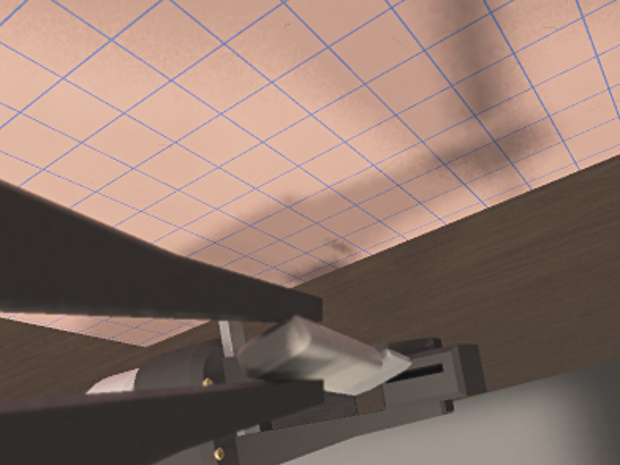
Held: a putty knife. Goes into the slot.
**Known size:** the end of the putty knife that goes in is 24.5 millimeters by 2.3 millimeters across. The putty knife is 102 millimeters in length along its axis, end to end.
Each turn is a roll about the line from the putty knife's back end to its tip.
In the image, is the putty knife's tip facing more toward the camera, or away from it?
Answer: Away

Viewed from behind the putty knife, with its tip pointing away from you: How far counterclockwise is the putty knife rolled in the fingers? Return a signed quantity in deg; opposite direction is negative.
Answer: 29

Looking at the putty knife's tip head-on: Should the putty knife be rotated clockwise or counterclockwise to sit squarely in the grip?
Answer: Counterclockwise
